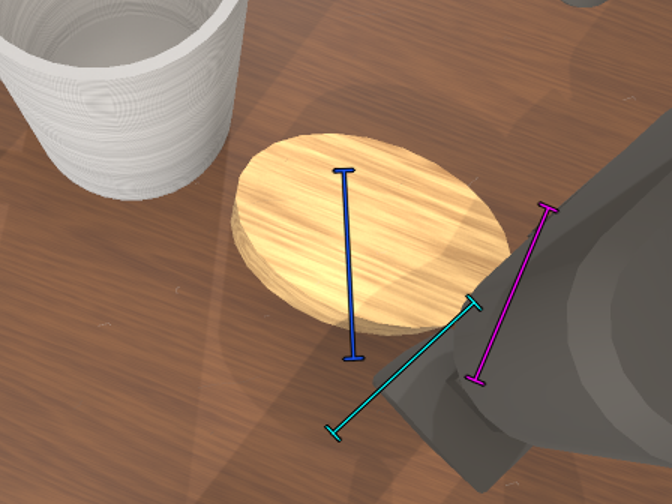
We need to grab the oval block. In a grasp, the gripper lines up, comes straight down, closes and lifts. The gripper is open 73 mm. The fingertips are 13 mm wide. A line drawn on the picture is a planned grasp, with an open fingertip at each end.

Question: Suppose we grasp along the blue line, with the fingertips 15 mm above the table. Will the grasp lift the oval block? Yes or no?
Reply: No
